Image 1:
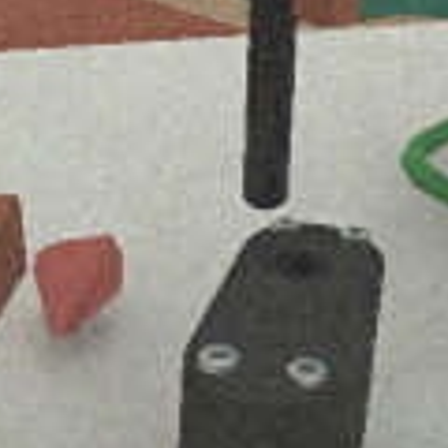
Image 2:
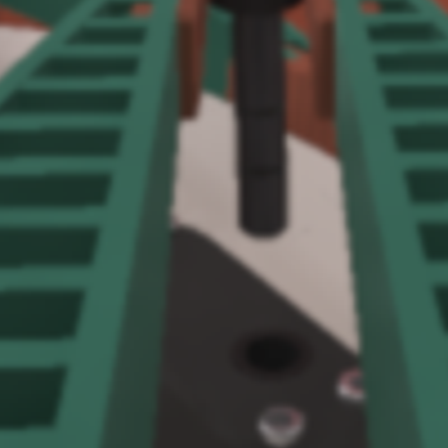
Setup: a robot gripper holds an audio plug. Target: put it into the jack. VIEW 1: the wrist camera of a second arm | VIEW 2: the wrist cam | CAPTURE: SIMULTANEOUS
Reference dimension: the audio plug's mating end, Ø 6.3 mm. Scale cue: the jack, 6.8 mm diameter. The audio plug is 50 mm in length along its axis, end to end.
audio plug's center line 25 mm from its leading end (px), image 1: [272, 27]
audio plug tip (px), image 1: [264, 203]
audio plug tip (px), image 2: [264, 231]
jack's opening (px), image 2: [271, 353]
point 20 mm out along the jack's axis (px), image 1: [307, 134]
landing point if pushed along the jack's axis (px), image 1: [259, 280]

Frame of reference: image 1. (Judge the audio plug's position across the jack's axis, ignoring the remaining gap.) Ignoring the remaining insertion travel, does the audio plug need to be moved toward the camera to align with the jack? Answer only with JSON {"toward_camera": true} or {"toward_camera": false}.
{"toward_camera": false}

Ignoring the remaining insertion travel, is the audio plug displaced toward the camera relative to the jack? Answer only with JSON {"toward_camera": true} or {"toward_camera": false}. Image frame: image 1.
{"toward_camera": true}
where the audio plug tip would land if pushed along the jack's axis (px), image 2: [264, 313]
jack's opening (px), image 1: [296, 264]
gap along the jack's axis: 12 mm
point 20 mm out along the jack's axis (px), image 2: [270, 207]
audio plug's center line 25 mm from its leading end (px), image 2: [258, 39]

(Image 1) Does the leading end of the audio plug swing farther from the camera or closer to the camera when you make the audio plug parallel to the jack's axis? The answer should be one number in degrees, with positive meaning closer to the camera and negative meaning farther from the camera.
3.3

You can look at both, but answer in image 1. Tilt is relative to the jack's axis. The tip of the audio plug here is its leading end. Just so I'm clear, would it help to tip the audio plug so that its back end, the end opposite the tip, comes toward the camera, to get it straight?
No
